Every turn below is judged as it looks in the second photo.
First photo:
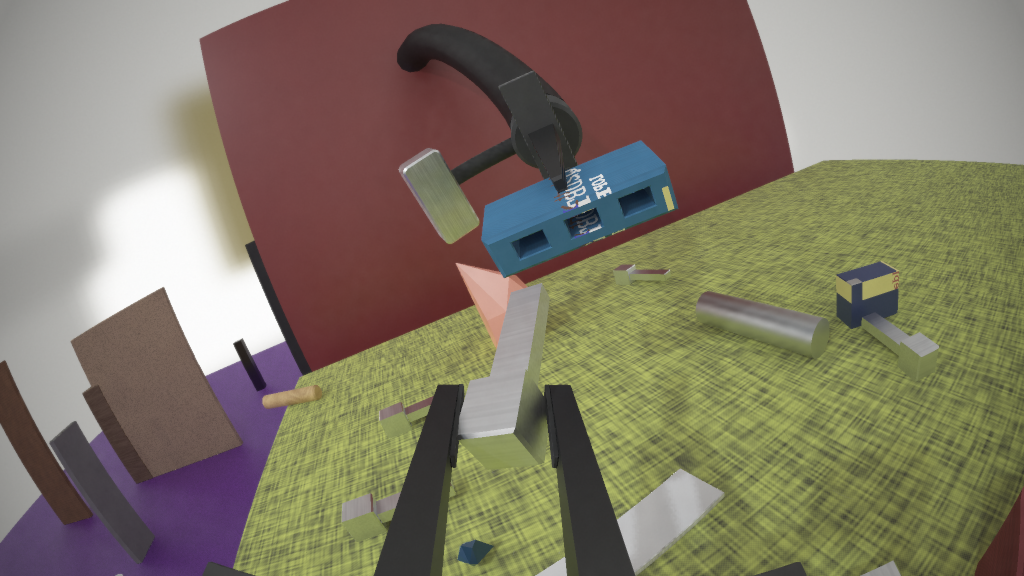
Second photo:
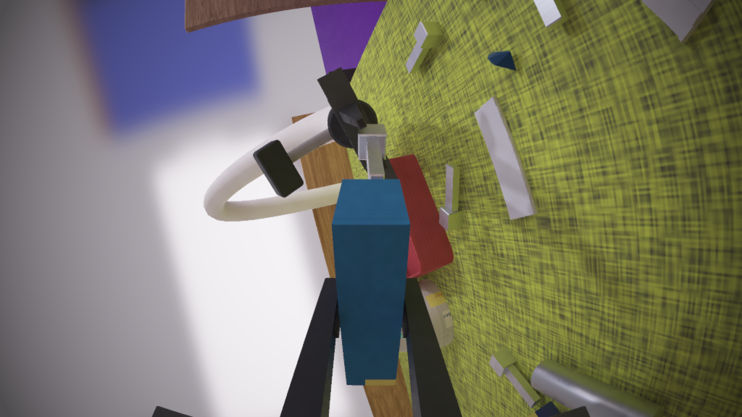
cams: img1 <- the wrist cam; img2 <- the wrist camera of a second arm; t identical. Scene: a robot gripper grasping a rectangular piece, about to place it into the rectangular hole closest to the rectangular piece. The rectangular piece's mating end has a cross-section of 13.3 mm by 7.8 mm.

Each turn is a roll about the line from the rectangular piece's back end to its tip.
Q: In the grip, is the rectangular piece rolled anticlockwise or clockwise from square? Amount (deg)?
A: Clockwise, 27°

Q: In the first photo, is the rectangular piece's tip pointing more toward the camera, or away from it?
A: Away
